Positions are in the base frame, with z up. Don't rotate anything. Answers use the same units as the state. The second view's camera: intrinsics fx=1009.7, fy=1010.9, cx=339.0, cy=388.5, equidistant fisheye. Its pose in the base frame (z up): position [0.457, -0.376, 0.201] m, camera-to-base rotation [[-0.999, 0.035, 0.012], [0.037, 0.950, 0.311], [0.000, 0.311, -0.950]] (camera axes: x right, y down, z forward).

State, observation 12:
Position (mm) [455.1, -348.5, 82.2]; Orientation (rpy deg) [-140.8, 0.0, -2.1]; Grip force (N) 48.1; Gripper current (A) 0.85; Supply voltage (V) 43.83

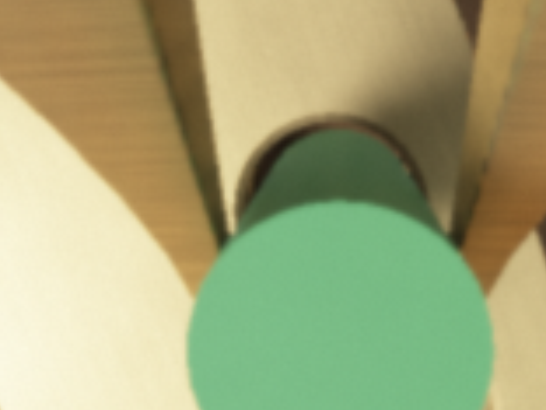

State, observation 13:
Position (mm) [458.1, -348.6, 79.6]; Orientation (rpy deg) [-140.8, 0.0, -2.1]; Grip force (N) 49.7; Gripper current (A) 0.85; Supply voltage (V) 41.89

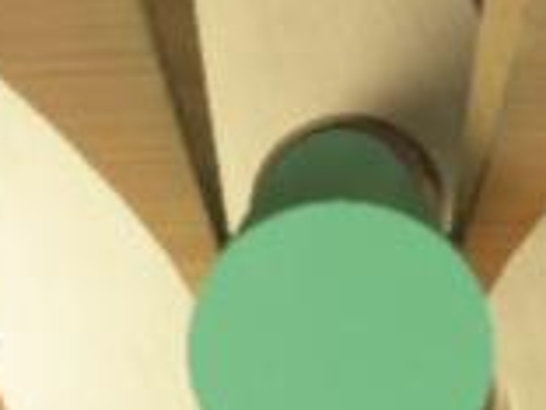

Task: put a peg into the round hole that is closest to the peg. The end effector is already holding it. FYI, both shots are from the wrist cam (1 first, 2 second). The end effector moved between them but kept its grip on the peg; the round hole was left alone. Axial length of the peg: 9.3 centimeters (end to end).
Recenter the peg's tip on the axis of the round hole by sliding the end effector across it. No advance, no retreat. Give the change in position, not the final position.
[-1.4, 1.6, 0.0]
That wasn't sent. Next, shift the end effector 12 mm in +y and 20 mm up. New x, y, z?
[458.1, -336.6, 99.6]
